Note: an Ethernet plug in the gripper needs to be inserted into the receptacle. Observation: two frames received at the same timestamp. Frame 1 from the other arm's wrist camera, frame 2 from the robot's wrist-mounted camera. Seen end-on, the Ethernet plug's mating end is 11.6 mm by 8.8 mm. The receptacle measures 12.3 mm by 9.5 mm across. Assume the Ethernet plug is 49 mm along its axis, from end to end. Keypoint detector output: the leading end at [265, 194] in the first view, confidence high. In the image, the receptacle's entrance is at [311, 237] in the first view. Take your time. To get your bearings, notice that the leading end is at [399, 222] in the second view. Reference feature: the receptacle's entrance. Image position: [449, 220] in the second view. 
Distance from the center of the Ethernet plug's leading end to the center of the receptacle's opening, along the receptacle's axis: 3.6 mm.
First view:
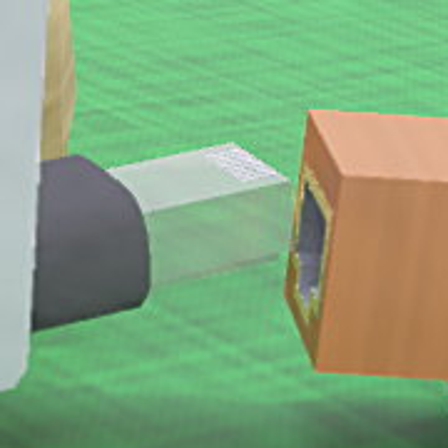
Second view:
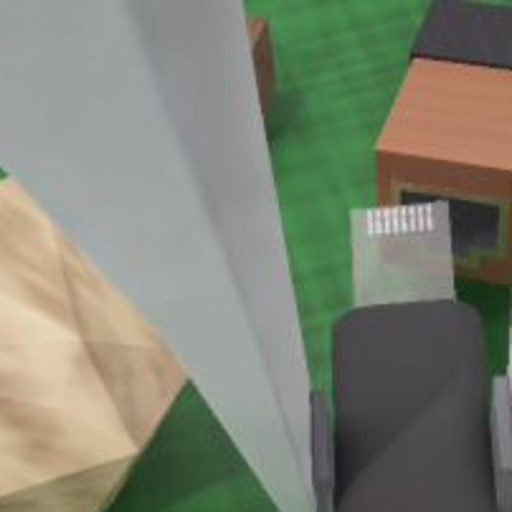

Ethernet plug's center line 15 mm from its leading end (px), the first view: [112, 228]
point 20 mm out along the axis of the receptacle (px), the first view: [86, 223]
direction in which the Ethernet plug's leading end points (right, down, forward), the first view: [0.93, -0.22, 0.29]
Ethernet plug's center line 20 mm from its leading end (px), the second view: [407, 365]
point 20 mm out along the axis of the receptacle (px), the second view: [403, 340]
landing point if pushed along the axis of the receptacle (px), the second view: [408, 201]
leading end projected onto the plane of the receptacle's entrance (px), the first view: [305, 197]
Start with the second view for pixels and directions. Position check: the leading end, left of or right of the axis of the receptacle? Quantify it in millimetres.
left, 5.6 mm
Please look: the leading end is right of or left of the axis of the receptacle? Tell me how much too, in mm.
left, 5.6 mm
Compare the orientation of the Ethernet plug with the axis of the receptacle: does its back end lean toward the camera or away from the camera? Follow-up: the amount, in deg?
away, 4°
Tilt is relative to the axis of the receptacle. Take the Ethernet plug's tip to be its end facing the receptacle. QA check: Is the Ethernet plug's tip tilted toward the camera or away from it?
The tip is tilted 4° toward the camera.
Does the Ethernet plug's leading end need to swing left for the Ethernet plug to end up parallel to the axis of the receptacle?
no
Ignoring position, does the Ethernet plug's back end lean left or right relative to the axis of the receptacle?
right
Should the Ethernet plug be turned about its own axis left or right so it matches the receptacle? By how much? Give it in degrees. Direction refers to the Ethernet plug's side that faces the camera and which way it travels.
0°
